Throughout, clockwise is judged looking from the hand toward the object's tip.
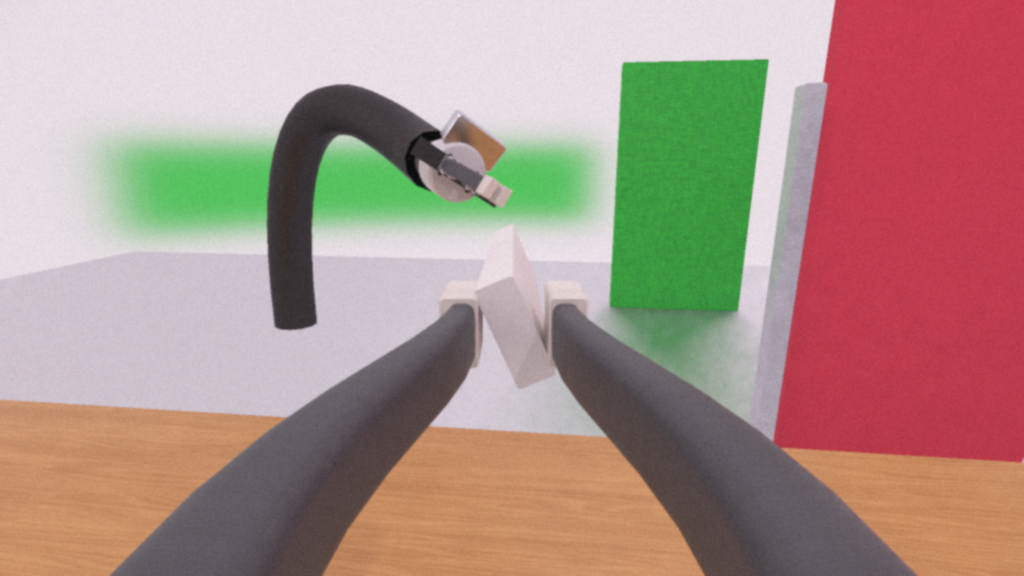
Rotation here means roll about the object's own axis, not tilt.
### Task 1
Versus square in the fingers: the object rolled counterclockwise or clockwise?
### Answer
Counterclockwise
